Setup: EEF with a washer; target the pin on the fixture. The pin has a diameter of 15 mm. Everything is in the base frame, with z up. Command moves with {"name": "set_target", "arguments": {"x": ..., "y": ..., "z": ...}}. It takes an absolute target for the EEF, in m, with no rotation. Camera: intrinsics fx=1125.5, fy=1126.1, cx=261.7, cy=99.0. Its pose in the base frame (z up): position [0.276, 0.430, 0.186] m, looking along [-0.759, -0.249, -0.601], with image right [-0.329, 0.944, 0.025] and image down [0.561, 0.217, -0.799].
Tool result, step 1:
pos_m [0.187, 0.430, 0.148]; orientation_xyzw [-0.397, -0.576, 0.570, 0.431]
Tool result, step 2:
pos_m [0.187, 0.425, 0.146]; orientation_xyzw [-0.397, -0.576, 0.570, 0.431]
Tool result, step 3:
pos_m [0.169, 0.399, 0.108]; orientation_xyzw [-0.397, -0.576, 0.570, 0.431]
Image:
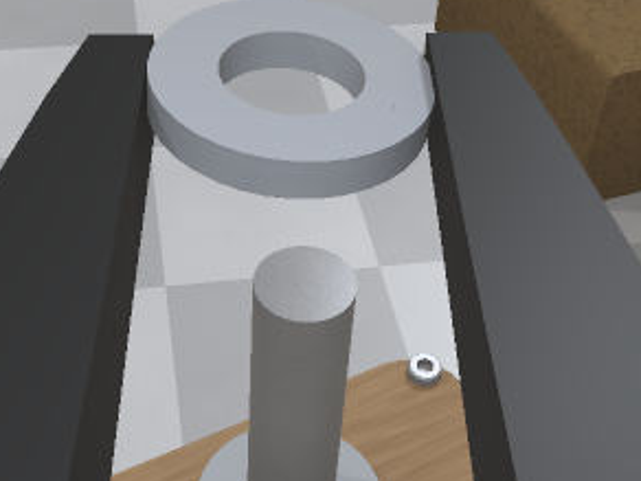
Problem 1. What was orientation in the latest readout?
[-0.397, -0.576, 0.570, 0.431]
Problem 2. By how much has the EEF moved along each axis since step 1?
[-0.018, -0.031, -0.040]
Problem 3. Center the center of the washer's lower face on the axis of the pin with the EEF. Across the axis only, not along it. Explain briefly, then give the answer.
Now at [0.169, 0.399, 0.108]
Move by [-0.011, 0.001, 0.000]
x: 0.169 - 0.011 = 0.158
y: 0.399 + 0.001 = 0.400
z: 0.108 + 0.000 = 0.108
So: {"name": "set_target", "arguments": {"x": 0.158, "y": 0.400, "z": 0.108}}
